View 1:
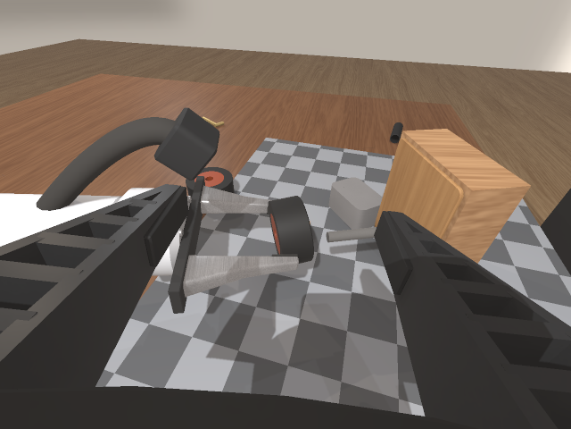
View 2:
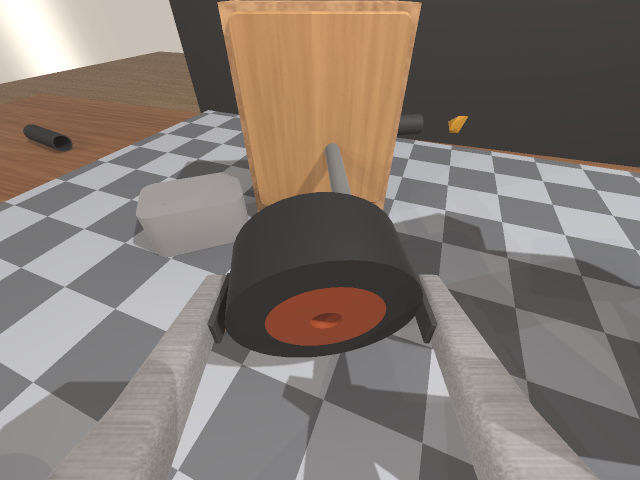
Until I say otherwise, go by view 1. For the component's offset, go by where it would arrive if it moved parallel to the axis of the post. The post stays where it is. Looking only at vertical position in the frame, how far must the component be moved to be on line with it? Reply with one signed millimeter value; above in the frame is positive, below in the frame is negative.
-8 mm
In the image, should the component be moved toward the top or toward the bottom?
Bottom
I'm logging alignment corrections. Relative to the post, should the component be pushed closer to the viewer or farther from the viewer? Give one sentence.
It should be pushed closer to the viewer.
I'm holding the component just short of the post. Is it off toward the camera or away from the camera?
It's off away from the camera.
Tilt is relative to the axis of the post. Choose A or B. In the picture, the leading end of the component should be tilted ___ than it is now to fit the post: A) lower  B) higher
A
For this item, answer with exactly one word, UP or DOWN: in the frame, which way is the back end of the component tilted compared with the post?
DOWN
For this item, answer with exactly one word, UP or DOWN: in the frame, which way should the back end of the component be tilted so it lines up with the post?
UP
